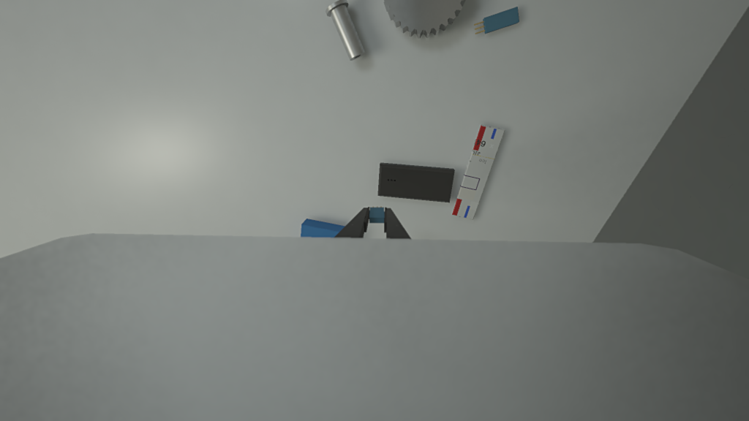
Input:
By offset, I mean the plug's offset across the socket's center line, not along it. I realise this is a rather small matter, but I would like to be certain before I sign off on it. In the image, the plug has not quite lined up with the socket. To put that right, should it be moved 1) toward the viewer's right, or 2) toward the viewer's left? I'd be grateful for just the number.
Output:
1
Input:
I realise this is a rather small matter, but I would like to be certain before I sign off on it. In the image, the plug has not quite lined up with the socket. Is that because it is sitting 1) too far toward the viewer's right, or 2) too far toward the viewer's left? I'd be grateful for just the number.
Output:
2
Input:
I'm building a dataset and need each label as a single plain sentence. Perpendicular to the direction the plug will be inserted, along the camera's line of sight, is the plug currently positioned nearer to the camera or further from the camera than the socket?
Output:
It is positioned further from the camera.
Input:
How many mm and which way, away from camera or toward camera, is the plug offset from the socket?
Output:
8.2 mm away from the camera.
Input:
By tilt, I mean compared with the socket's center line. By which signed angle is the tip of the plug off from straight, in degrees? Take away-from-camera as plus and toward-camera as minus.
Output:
+5°
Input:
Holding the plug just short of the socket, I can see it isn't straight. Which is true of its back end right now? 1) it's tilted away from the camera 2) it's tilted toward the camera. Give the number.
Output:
2
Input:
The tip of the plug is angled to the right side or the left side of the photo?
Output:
It is angled to the left side.
